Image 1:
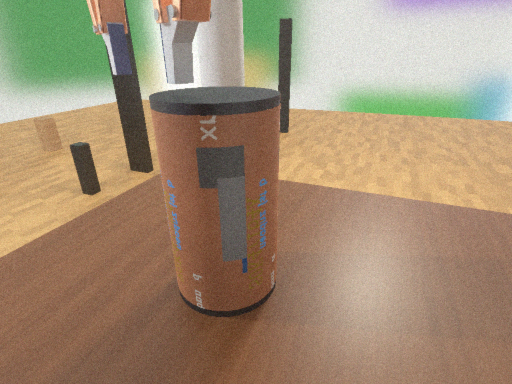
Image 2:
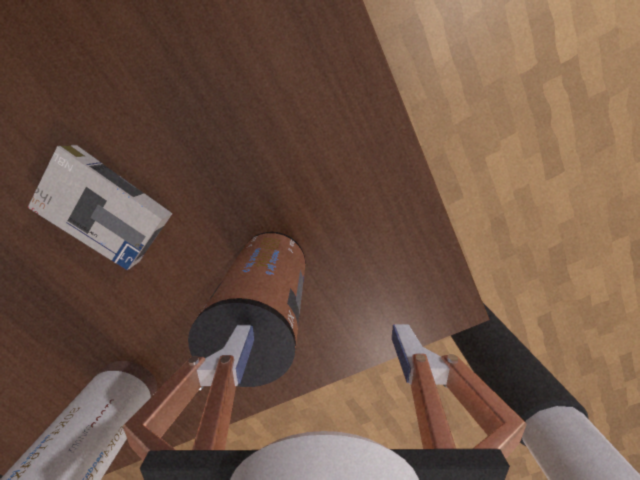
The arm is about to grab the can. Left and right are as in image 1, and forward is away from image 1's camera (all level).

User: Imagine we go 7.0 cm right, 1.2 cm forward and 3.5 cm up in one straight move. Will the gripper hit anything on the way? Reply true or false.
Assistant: false
